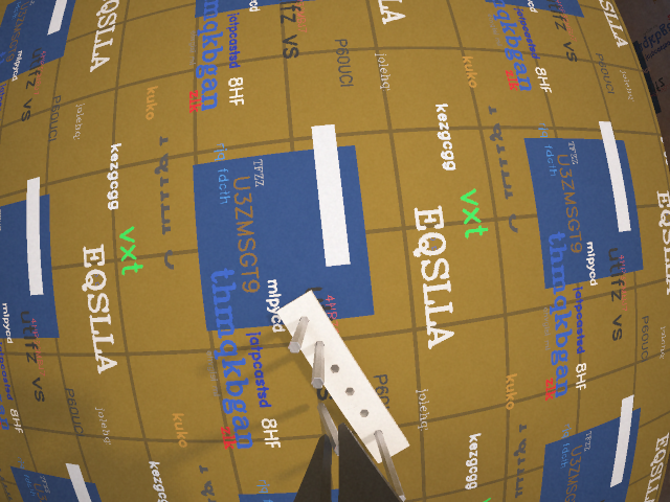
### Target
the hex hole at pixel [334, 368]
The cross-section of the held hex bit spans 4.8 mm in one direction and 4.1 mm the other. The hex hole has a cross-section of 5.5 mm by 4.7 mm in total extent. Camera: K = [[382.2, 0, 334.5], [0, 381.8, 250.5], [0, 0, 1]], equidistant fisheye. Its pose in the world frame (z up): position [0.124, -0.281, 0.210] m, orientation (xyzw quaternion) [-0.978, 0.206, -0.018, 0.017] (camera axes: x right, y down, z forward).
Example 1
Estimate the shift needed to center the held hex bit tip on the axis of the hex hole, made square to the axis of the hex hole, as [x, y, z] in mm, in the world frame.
[15.4, 16.2, 0.0]

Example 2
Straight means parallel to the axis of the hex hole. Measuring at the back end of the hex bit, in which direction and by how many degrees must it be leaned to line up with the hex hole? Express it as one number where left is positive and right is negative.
+6.0°

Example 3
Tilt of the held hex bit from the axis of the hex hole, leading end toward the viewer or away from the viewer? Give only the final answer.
away

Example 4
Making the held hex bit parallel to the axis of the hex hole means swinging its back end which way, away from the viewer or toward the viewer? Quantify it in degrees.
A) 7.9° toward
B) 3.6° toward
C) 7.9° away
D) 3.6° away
C

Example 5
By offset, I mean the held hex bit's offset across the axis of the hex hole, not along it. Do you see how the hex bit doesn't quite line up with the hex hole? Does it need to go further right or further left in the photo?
It needs to go further right.

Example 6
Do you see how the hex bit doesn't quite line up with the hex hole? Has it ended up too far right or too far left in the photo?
It's ended up too far left.

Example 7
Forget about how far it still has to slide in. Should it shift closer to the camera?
Yes

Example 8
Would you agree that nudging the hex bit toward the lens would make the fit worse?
No

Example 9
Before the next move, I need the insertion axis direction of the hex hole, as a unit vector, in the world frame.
[0.00, 0.00, -1.00]

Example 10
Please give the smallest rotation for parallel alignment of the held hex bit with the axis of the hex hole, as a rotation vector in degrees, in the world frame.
[5, -8, 0]

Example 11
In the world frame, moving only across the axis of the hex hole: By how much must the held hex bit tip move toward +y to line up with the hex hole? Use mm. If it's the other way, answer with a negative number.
16

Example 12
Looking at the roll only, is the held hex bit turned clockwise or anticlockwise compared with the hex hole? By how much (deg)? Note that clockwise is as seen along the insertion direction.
Hard to tell from this view: somewhere between 1.0° clockwise and 28.0° anticlockwise. A closer look or another angle would help.
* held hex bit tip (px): (321, 406)
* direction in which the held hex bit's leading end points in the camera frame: [-0.13, 0.18, 0.98]
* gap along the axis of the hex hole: 2 mm
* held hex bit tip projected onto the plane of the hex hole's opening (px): (321, 405)
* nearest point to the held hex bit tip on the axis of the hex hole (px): (335, 369)
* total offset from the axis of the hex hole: 22 mm
